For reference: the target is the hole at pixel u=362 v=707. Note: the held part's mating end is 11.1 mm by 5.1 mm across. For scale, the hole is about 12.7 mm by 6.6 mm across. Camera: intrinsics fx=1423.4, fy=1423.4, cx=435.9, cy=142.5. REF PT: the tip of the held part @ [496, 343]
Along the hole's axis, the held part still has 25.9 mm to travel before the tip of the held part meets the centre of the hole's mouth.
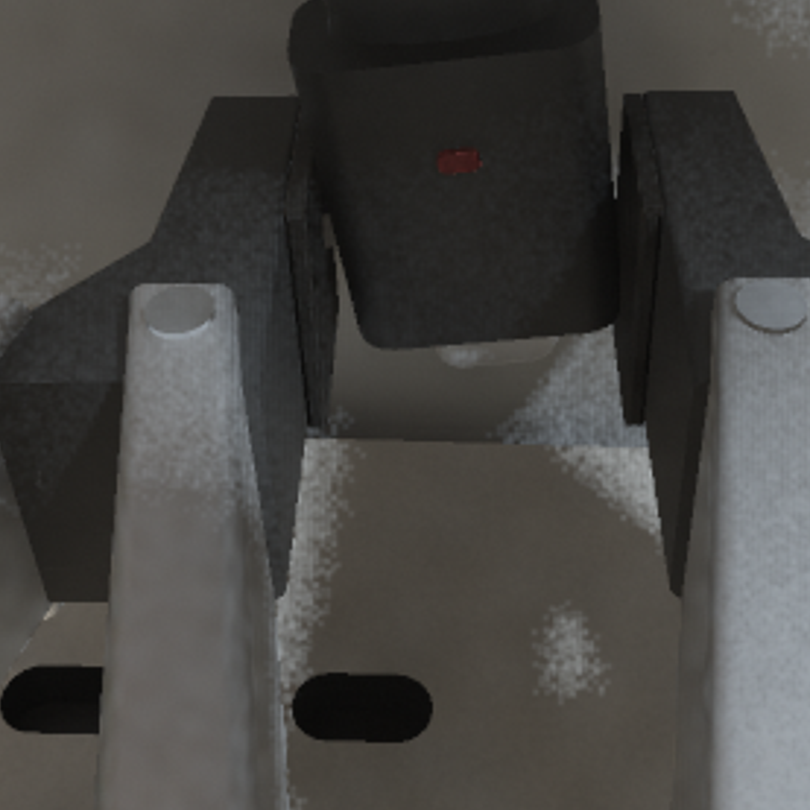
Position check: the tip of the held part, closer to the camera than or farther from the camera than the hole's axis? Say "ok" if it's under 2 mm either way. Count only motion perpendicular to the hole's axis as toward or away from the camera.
farther
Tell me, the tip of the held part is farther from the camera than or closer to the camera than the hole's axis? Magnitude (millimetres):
21 mm farther
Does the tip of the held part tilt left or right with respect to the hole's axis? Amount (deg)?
9.8° right
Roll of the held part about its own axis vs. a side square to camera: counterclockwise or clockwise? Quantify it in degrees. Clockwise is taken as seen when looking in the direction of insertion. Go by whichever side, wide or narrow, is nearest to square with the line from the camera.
5.8° clockwise
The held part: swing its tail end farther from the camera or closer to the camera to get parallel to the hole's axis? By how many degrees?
3.9° farther
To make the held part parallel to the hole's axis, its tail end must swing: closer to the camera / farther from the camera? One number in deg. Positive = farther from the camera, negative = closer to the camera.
+3.9
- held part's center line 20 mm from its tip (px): [469, 181]
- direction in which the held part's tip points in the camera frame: [0.14, 0.75, 0.65]
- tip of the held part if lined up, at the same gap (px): [363, 524]
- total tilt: 10.5°
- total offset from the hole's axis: 23 mm
